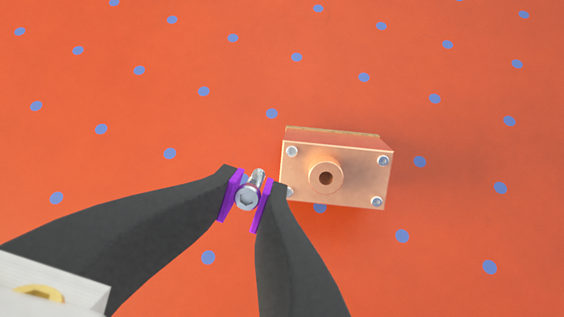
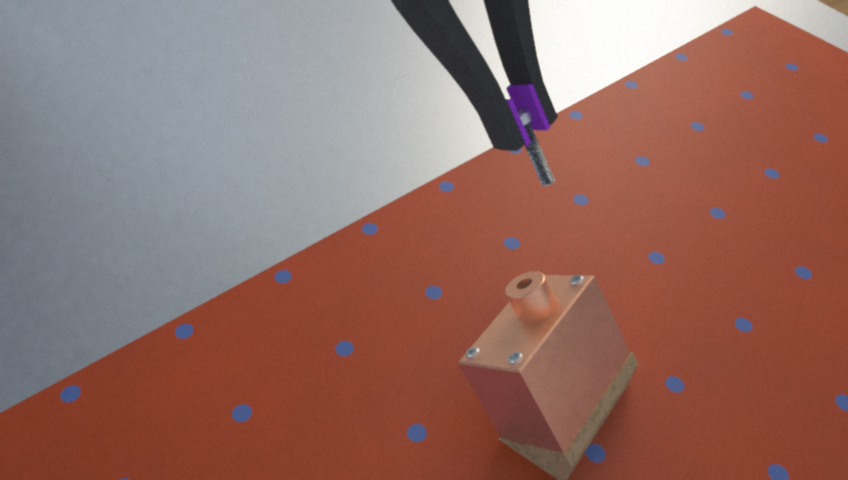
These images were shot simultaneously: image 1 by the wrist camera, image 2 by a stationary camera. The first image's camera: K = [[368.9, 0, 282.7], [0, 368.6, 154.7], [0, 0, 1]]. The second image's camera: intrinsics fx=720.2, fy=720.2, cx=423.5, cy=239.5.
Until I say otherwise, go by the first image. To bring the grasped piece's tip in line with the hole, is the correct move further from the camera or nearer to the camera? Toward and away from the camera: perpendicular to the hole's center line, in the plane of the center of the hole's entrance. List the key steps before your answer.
The first image: tip at x=258, y=174, hole at x=326, y=178
The second image: tip at x=548, y=182, hole at x=524, y=283
Let g be the gap along the axis, d the offset away from the first image's camera, and s the offset to the right in the first image
s ≈ -31.9 mm
In the first image it looks -6.8 mm out along the axis: 0.29 g + 0.92 d + 0.28 s = -6.8
In the second image it looks 33.3 mm out along the axis: 0.88 g + 0.35 d - 0.32 s = 33.3
Solving: g = 28.9 mm, d = -6.8 mm
Answer: further
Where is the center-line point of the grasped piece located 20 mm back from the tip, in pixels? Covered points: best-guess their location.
x=252, y=187
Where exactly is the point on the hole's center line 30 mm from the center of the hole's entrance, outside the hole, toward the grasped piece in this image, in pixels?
x=329, y=197
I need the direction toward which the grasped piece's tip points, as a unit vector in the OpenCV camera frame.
[0.07, -0.21, 0.98]
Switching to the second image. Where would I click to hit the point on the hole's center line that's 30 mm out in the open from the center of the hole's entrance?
x=494, y=225
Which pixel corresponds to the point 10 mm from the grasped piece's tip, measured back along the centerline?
x=539, y=162
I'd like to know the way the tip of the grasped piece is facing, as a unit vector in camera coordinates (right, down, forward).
[0.44, 0.82, 0.38]
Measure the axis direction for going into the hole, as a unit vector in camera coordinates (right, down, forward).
[0.45, 0.81, 0.37]
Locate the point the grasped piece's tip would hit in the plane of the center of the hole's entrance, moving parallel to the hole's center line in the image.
x=574, y=238
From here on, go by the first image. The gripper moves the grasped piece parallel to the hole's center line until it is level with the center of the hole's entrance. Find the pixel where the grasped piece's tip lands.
x=265, y=159
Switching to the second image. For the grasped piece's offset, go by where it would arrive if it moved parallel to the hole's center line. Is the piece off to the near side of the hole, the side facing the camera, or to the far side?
far
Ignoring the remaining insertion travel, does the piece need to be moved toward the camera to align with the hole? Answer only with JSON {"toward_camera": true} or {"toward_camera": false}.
{"toward_camera": true}
